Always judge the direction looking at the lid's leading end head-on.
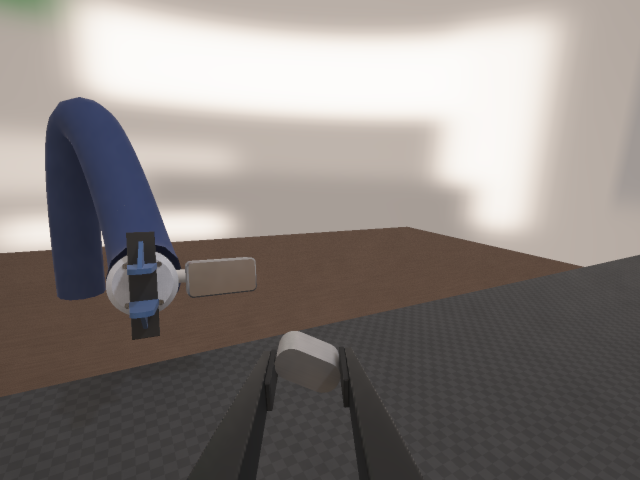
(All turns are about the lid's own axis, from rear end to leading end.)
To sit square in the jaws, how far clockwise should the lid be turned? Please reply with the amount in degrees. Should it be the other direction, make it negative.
+26

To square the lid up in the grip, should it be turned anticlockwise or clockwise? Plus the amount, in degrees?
Clockwise, 26°
